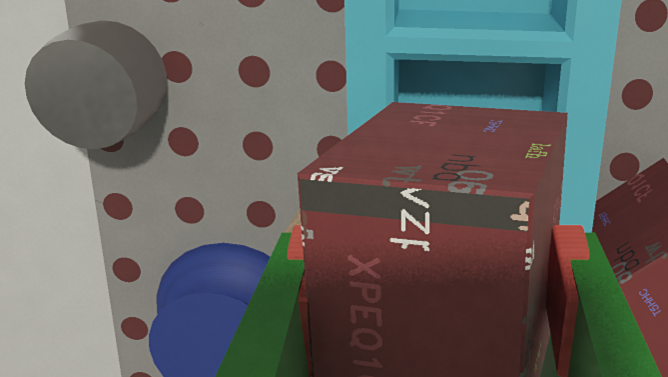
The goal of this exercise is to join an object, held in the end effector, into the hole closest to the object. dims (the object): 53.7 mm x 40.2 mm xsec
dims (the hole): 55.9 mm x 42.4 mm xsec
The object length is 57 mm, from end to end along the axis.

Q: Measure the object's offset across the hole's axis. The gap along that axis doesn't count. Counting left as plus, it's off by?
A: 0.6 mm
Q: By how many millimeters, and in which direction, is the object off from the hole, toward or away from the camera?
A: 3.1 mm away from the camera
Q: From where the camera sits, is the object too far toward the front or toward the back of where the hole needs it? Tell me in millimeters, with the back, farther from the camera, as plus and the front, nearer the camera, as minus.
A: +3.1 mm
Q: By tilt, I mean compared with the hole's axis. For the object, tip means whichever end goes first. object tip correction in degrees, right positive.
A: -14
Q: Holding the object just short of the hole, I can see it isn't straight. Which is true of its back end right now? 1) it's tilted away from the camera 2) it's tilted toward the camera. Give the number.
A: 2
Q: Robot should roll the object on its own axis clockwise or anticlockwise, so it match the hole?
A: clockwise
